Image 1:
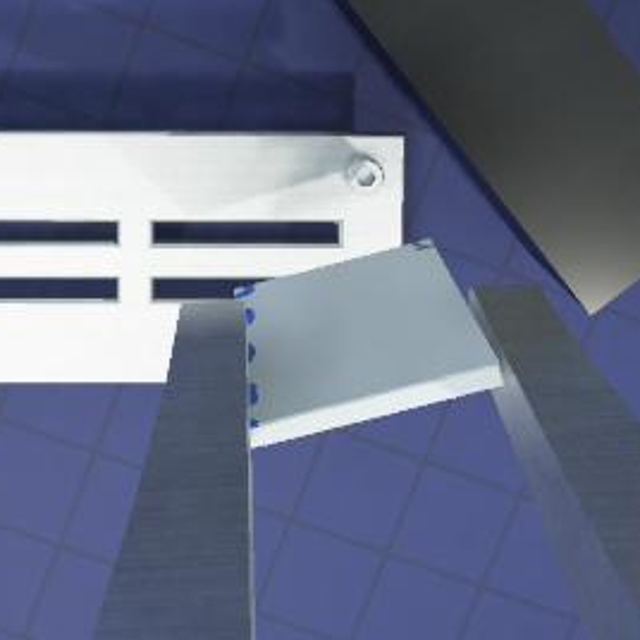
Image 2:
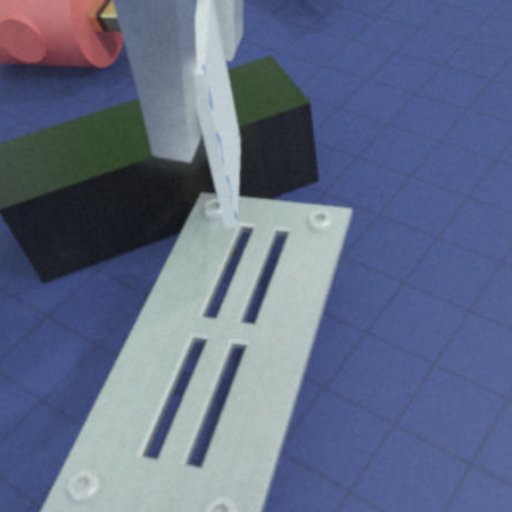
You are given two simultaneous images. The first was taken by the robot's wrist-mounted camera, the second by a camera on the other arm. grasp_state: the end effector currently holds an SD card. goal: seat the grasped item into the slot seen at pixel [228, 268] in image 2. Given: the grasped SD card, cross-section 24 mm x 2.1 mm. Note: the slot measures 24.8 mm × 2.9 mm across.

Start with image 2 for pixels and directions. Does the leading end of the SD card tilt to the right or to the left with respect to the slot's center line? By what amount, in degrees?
left, 1 degree
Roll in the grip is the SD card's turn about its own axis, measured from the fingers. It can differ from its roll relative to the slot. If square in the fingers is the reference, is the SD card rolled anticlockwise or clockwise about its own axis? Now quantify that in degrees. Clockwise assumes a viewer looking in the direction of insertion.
anticlockwise, 12 degrees
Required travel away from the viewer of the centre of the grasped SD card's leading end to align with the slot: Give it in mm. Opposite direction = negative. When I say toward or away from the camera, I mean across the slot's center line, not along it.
-8.6
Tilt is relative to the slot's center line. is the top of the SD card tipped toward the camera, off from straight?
yes
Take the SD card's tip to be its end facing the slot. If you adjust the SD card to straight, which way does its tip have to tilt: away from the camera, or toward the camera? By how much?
Toward the camera, 3 degrees
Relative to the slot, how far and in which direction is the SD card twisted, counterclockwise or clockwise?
It's twisted 16° counterclockwise.
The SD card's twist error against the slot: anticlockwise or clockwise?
The twist error is anticlockwise.
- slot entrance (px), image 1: (246,234)
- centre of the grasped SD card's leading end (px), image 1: (333,271)
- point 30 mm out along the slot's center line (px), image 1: (257,322)
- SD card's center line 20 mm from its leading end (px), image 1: (352,346)
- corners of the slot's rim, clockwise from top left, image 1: (153,222), (340,223), (339,244), (153,244)
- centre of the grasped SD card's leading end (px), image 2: (233,182)
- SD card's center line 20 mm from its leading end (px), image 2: (214,93)
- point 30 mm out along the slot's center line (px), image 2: (194,145)
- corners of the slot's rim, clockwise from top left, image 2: (240,224), (253,225), (215,317), (201,315)
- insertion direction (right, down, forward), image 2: [0.07, 0.61, 0.79]
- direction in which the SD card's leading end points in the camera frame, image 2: [0.04, 0.58, 0.81]
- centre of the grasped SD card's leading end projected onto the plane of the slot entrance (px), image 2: (245,233)
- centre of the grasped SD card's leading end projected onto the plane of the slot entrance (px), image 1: (321,237)
